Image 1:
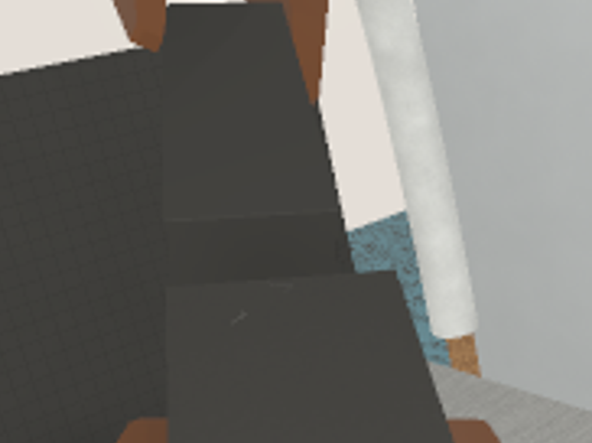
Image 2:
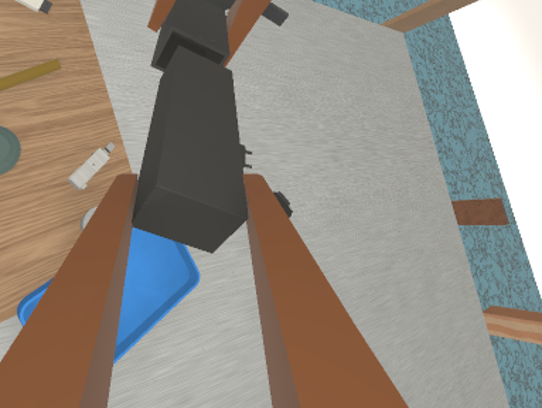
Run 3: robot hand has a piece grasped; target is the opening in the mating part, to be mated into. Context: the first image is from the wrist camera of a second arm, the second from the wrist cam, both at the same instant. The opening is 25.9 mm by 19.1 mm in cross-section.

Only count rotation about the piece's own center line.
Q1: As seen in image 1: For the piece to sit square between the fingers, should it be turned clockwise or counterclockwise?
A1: clockwise

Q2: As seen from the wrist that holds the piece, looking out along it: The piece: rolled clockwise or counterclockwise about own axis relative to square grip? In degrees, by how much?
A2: 27° clockwise

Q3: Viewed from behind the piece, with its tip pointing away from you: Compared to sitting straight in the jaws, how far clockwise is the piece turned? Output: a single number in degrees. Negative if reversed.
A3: 27
